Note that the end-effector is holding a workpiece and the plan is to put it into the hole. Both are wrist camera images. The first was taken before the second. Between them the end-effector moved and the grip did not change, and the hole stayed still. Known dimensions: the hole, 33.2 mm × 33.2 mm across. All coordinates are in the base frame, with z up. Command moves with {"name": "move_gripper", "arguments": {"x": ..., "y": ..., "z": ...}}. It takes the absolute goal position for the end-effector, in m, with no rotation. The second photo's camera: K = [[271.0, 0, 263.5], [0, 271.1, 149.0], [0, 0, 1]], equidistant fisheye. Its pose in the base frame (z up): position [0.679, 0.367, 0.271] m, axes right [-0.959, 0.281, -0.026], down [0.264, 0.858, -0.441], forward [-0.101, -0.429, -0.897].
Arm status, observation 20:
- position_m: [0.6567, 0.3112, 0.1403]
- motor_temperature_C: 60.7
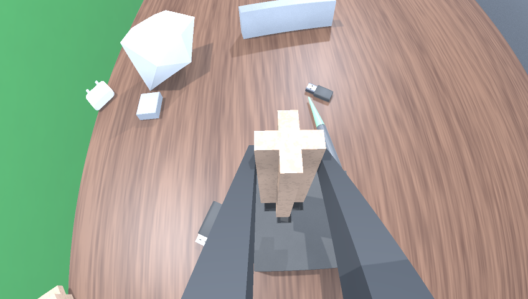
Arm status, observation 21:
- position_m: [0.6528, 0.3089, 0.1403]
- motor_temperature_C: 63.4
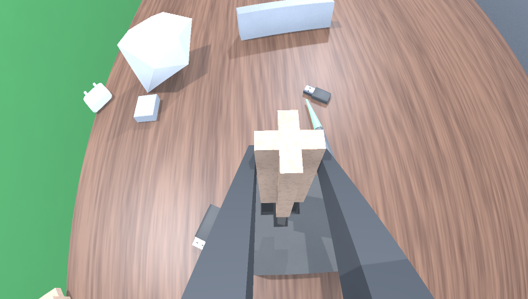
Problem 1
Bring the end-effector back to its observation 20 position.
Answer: {"name": "move_gripper", "arguments": {"x": 0.6567, "y": 0.3112, "z": 0.1403}}

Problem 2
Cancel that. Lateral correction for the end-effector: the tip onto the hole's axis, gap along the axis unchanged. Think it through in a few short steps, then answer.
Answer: Now at [0.6528, 0.3089, 0.1403]
Move by [-0.0002, -0.0010, 0.0000]
x: 0.6528 - 0.0002 = 0.6526
y: 0.3089 - 0.0010 = 0.3079
z: 0.1403 + 0.0000 = 0.1403
Final answer: {"name": "move_gripper", "arguments": {"x": 0.6526, "y": 0.3079, "z": 0.1403}}

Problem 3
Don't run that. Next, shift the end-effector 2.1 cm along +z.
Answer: {"name": "move_gripper", "arguments": {"x": 0.6528, "y": 0.3089, "z": 0.1613}}
